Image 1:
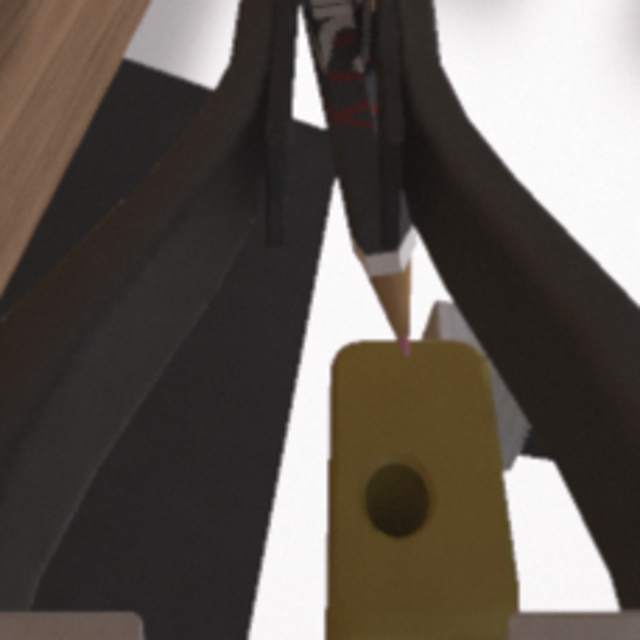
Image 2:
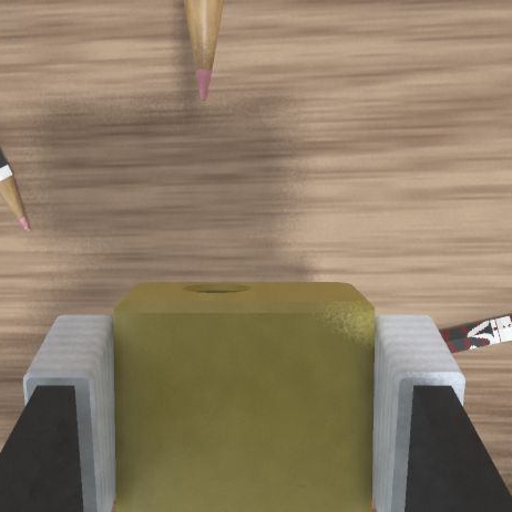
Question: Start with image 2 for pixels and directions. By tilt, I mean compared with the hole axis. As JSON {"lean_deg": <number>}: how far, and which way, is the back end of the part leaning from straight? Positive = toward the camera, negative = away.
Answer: {"lean_deg": -10.5}
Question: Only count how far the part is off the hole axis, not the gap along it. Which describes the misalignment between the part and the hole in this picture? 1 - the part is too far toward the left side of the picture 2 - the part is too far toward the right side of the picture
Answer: 1
